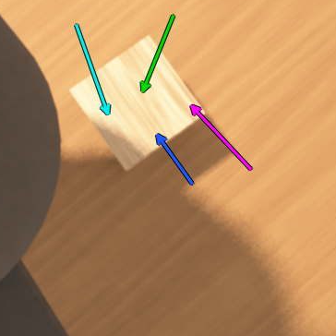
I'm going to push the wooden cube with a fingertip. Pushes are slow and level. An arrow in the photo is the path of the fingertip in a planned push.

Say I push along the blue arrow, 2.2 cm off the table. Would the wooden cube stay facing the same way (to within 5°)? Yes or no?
Yes
